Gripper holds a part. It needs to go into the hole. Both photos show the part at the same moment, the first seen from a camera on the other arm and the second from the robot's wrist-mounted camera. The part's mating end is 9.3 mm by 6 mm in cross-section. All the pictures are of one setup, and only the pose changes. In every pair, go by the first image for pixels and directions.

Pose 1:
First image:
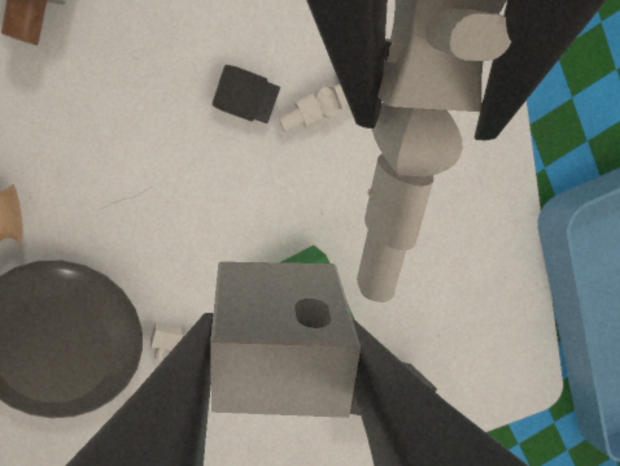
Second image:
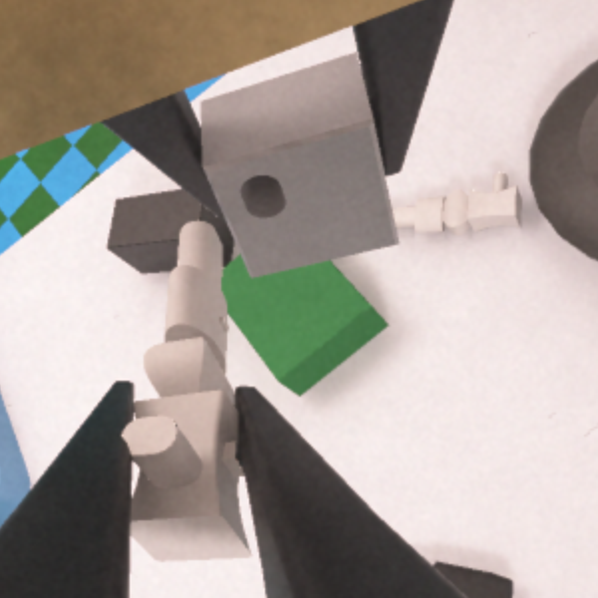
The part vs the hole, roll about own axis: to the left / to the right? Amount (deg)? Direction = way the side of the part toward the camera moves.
Right, 1°

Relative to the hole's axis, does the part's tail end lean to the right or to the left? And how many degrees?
Right, 4°

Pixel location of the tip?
(374, 288)

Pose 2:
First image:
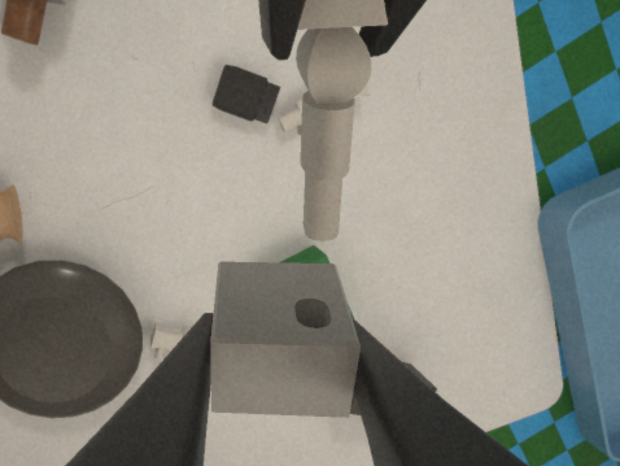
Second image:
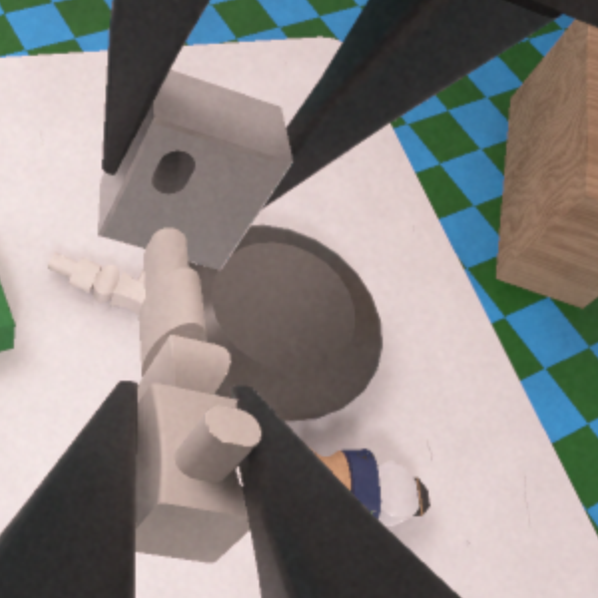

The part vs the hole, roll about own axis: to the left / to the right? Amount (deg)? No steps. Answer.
0°

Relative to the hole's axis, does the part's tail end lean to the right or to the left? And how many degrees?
Left, 2°

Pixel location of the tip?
(320, 230)

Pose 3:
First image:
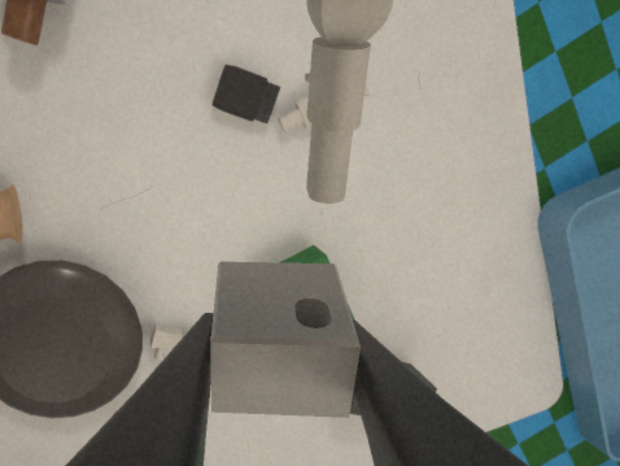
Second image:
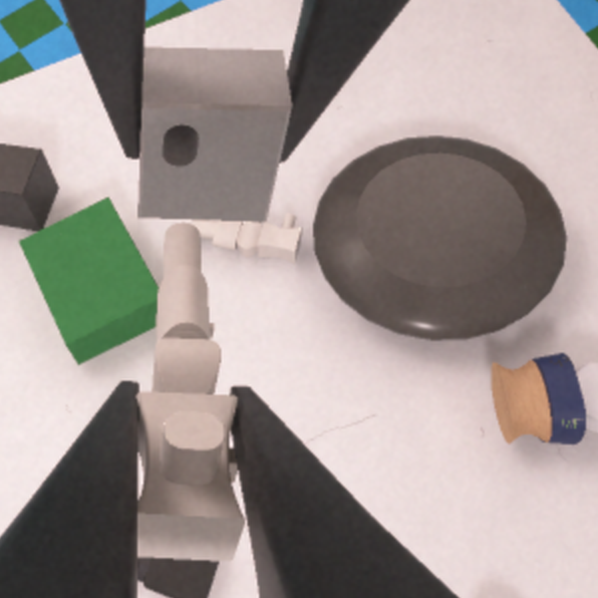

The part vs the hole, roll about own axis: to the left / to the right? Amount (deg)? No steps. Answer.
0°

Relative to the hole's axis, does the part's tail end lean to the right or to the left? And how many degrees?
0°

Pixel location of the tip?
(325, 193)
